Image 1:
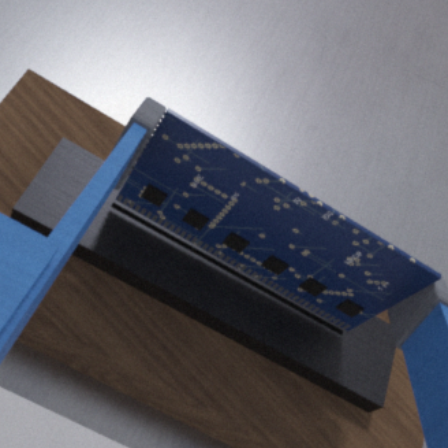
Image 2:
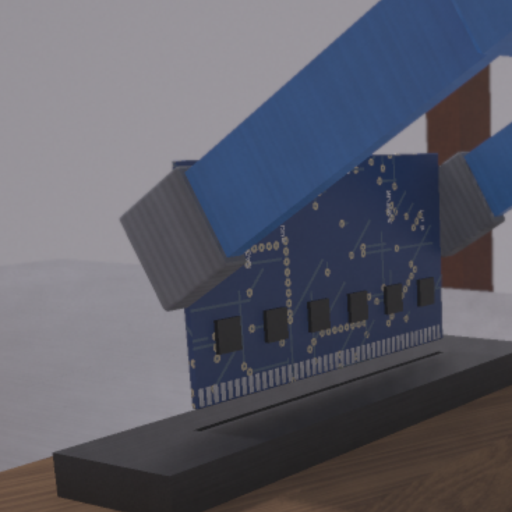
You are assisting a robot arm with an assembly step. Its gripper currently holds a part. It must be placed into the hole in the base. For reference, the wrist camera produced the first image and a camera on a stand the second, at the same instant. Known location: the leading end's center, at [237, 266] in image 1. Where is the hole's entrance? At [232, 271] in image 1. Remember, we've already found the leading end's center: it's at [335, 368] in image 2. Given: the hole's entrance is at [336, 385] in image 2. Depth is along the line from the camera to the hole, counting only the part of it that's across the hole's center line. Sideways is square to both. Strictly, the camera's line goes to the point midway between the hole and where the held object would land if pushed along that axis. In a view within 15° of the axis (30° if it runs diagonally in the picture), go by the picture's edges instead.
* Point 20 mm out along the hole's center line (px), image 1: [258, 246]
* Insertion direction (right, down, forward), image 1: [-0.44, 0.43, 0.78]
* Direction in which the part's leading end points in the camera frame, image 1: [-0.45, 0.43, 0.78]
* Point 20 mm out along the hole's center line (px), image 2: [332, 299]
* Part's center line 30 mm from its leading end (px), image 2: [329, 237]
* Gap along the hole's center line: 3.9 mm
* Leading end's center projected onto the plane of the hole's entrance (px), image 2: [336, 385]
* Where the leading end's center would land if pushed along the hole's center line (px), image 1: [232, 271]
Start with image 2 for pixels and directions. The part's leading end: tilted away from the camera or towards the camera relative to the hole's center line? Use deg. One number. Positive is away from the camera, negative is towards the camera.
-1
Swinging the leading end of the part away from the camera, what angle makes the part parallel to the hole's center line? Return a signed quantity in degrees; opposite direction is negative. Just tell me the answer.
1
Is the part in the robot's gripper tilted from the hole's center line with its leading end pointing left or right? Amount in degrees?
0°
